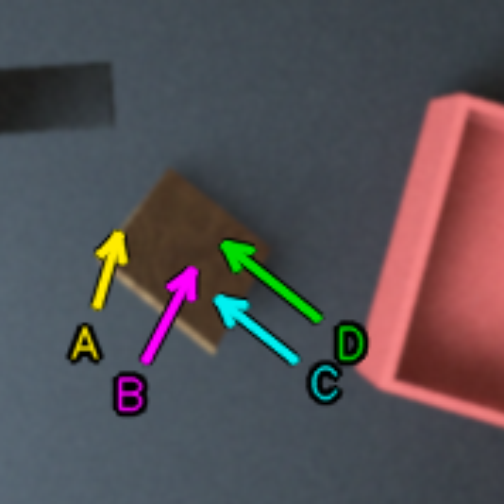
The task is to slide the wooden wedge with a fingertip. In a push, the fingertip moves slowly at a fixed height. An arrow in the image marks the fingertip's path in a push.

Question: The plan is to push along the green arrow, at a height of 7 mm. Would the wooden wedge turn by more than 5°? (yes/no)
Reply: yes

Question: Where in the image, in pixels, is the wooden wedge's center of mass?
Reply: [178, 266]

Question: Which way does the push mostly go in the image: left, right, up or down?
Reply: left
